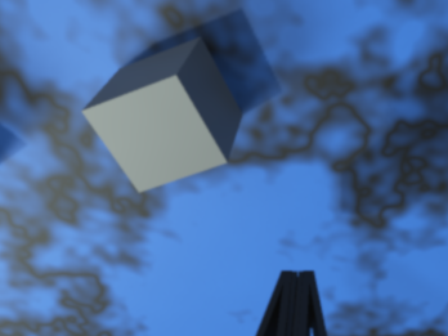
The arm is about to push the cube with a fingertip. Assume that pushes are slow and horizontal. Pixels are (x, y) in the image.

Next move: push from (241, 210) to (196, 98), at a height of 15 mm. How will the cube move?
It slides, and turns counterclockwise by about 55° (seen from above).
